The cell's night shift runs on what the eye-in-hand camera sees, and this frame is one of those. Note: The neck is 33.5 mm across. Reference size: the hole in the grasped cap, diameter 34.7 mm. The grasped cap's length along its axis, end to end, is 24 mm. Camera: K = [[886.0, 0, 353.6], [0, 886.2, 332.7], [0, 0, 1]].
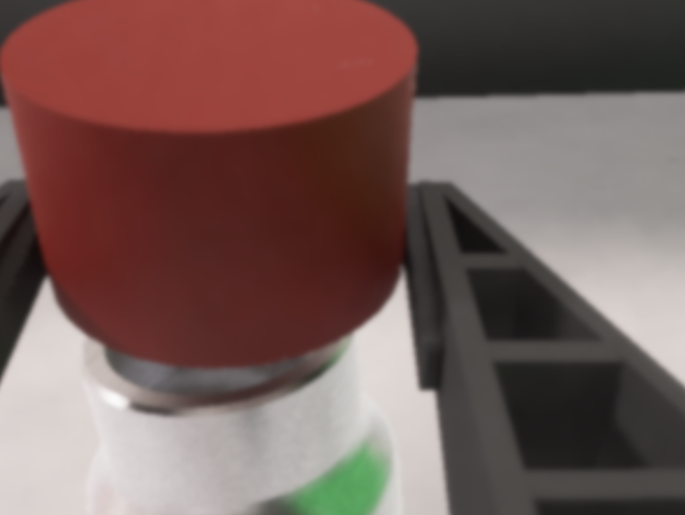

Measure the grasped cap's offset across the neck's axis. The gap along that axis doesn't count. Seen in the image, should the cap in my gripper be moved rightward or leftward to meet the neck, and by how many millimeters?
Leftward, 2.7 mm

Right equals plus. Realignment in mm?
-2.7 mm

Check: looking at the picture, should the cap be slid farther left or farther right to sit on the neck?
Farther left

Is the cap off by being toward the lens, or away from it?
Toward the lens, 5.5 mm.

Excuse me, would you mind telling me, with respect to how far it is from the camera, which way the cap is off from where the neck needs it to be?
Too near the camera

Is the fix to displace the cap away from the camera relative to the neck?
Yes

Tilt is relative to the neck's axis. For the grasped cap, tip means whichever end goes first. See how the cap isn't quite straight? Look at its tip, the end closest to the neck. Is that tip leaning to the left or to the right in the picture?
Left

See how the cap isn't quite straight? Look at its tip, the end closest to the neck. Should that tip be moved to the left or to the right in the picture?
Right

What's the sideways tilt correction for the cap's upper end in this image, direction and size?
Left, 4°

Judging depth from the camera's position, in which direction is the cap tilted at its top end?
Toward the camera's position

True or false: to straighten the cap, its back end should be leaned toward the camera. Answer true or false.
false
